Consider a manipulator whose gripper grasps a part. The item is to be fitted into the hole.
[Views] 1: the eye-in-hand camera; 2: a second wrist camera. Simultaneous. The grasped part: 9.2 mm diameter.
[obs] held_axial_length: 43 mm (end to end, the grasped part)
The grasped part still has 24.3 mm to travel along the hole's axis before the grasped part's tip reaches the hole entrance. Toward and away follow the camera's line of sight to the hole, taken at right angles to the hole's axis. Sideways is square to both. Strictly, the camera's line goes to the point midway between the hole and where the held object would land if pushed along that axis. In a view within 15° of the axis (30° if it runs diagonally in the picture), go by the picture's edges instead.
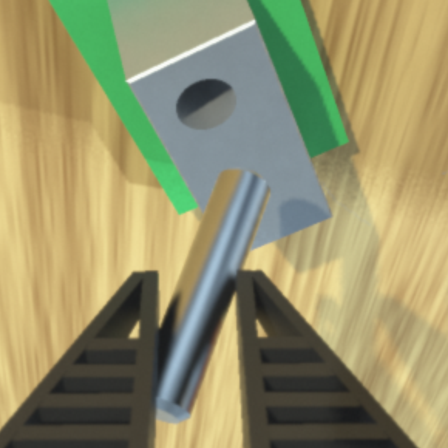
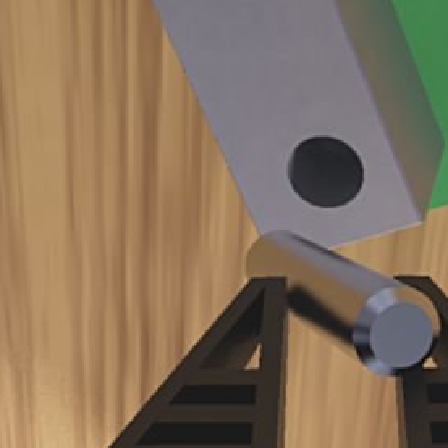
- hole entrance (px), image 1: (206, 104)
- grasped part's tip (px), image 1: (246, 178)
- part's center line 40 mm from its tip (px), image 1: (164, 398)
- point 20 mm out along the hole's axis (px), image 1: (229, 174)
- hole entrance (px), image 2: (325, 172)
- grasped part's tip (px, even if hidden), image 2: (275, 263)
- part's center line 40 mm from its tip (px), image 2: (391, 329)
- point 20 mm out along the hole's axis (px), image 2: (296, 232)
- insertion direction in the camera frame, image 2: [0.22, -0.49, 0.84]
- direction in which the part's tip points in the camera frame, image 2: [-0.30, -0.20, 0.93]
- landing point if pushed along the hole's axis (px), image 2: (312, 187)
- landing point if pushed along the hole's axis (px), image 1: (216, 92)
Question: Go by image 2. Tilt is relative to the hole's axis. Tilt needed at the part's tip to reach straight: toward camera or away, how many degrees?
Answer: Toward, 30°
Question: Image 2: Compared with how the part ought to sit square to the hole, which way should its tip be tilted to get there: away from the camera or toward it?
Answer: Toward it
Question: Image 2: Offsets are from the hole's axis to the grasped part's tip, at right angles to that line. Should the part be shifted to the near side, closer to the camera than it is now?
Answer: Yes
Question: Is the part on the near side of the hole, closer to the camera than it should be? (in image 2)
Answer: No
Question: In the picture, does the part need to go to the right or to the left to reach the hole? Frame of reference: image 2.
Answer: It needs to go to the right.
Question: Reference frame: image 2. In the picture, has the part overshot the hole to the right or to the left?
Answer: It has overshot to the left.
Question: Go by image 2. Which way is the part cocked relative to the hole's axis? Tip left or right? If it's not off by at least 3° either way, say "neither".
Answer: left
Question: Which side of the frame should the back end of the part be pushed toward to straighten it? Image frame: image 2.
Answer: Left
